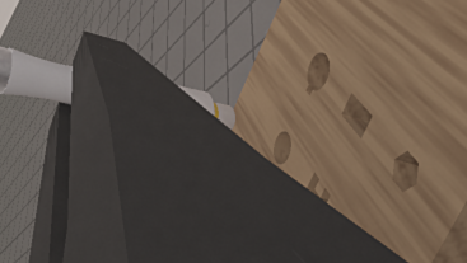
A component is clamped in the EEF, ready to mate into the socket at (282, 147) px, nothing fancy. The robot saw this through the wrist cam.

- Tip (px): (227, 119)
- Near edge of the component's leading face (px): (235, 121)
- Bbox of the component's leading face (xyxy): [219, 105, 235, 133]
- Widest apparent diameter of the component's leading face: 28 px
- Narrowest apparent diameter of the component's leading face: 16 px
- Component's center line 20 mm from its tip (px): (138, 100)
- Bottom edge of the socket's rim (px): (279, 164)
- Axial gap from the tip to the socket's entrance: 9.7 mm
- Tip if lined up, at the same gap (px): (235, 134)
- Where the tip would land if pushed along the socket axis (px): (272, 131)
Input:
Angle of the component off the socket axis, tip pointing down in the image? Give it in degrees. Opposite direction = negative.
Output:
-2.7
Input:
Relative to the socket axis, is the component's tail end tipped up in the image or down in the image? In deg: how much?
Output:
2.7 degrees down
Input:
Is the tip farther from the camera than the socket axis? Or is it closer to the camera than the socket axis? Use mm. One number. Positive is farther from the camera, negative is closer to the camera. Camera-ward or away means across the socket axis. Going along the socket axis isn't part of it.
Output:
4.9
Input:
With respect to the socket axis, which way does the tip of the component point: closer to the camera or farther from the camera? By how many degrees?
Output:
8.5 degrees farther
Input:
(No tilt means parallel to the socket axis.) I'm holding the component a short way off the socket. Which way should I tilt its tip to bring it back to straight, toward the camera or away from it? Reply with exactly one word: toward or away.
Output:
toward
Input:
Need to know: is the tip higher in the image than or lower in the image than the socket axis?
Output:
Higher
